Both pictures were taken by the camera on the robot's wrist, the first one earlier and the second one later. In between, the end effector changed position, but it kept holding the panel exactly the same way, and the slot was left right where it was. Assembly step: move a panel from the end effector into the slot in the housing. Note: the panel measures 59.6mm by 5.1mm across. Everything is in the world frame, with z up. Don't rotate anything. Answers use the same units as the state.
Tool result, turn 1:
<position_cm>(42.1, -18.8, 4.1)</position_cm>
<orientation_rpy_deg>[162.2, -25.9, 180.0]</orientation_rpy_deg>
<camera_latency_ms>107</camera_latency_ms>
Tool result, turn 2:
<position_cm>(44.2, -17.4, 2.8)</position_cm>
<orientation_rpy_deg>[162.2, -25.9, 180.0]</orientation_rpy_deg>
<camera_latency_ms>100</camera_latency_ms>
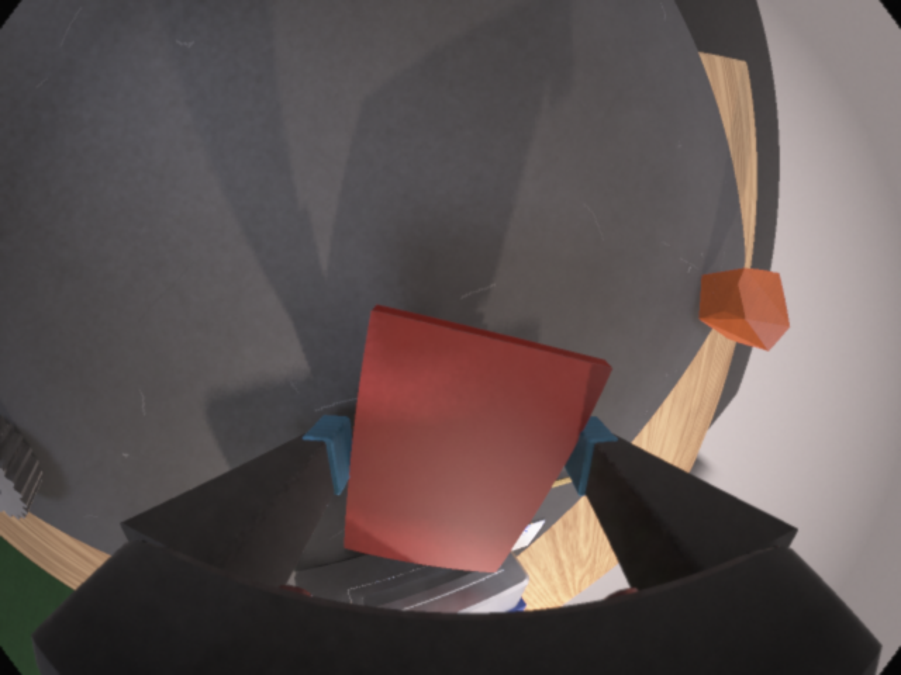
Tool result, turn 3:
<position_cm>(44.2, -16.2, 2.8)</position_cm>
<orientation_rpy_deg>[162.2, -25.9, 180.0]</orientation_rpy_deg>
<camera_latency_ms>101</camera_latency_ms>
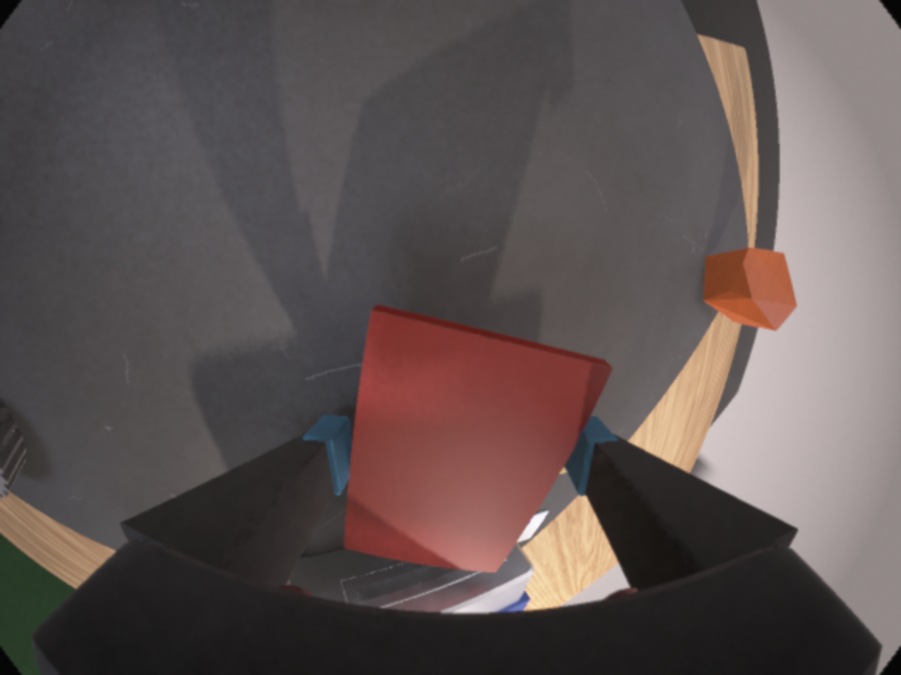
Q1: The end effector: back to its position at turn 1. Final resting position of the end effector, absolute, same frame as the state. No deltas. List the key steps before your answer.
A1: Now at (44.2, -16.2, 2.8)
Move by (-2.1, -2.6, 1.3)
x: 44.2 - 2.1 = 42.1
y: -16.2 - 2.6 = -18.8
z: 2.8 + 1.3 = 4.1
=> (42.1, -18.8, 4.1)
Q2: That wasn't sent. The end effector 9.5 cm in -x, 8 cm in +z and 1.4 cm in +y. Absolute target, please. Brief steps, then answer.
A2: Now at (44.2, -16.2, 2.8)
Move by (-9.5, 1.4, 8.0)
x: 44.2 - 9.5 = 34.7
y: -16.2 + 1.4 = -14.8
z: 2.8 + 8.0 = 10.8
=> (34.7, -14.8, 10.8)
